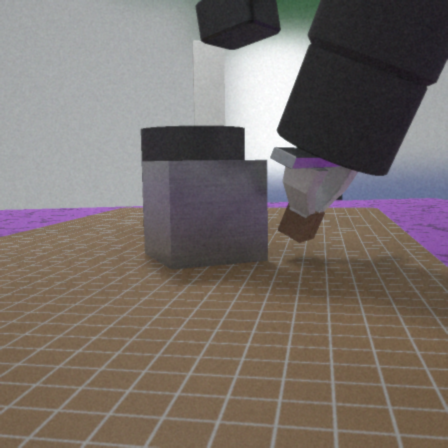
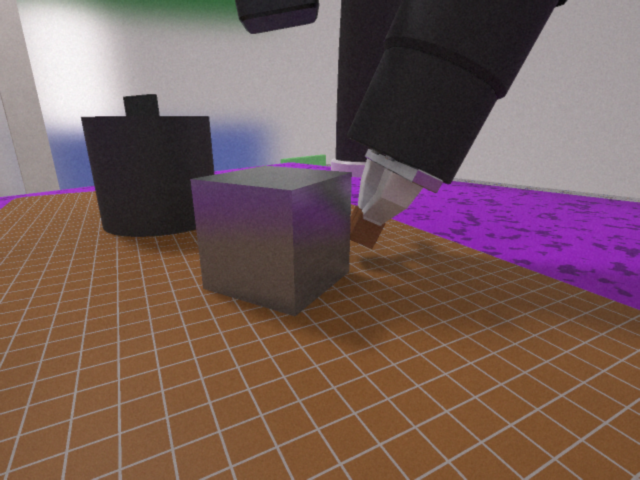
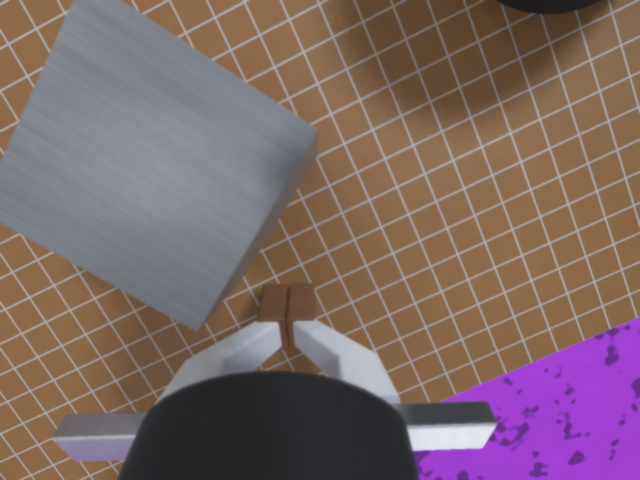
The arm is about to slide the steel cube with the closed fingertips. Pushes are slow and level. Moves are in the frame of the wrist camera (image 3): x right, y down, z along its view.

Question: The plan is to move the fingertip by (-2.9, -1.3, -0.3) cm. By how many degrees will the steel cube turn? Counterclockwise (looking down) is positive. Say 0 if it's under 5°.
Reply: -26

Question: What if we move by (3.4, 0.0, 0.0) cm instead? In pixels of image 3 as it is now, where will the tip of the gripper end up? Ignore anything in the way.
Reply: (379, 298)

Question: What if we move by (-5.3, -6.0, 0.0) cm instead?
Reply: (149, 136)
